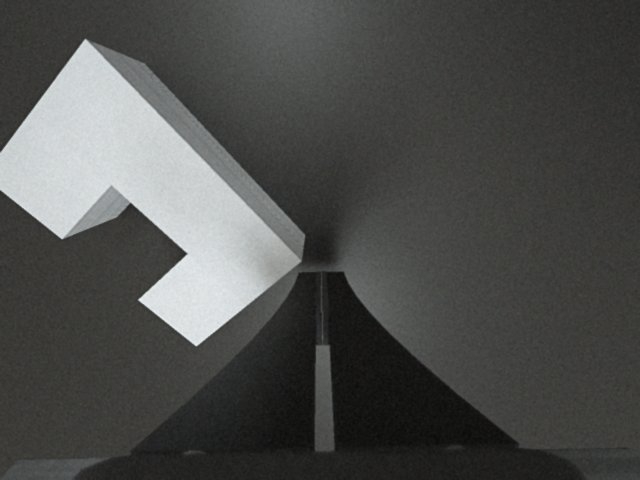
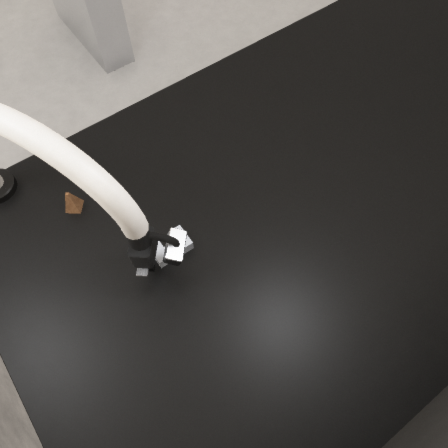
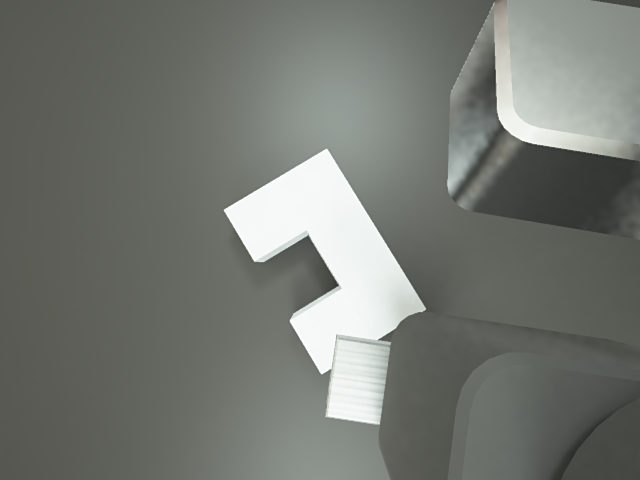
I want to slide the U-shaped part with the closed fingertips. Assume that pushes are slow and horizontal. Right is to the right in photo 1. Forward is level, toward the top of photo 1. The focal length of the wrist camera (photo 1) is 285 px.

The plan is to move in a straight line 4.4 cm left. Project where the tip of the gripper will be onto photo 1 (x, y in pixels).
(208, 288)

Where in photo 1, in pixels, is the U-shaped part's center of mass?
(176, 205)

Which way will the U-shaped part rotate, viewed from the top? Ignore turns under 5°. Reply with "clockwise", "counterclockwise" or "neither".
clockwise
